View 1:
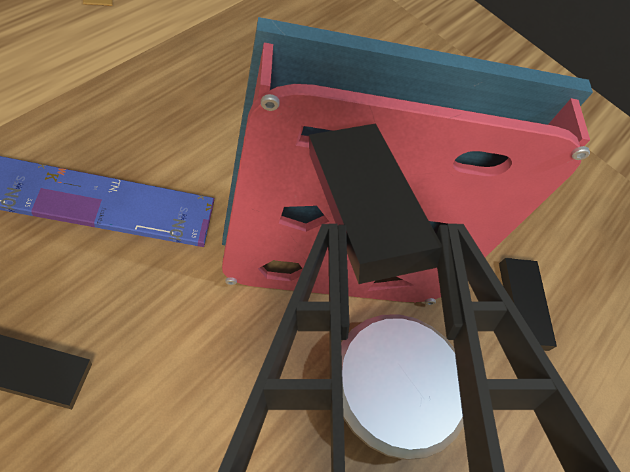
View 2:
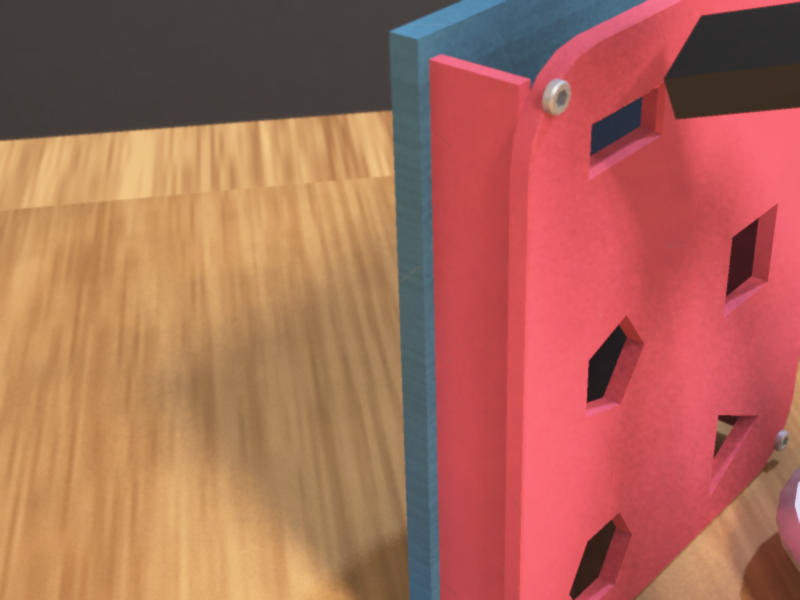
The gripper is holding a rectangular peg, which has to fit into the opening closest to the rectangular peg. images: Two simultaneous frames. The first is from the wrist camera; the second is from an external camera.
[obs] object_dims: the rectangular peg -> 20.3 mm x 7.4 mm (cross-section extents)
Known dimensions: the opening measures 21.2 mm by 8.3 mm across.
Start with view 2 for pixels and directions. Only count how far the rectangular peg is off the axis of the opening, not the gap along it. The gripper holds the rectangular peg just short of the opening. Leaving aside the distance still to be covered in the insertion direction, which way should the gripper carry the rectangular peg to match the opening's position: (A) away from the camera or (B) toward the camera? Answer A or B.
A
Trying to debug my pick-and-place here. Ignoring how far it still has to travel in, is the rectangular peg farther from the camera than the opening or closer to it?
Closer
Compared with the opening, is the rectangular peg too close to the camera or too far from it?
Too close
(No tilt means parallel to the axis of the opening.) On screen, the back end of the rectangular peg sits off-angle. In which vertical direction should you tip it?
Down
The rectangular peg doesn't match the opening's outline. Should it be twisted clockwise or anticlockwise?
clockwise
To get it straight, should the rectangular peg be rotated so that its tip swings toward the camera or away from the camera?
Away from the camera
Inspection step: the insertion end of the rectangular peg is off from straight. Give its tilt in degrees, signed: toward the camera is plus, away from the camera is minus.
3°
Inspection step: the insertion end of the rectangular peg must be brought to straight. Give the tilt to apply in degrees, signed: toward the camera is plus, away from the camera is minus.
-3°
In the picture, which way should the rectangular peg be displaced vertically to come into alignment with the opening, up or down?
Down
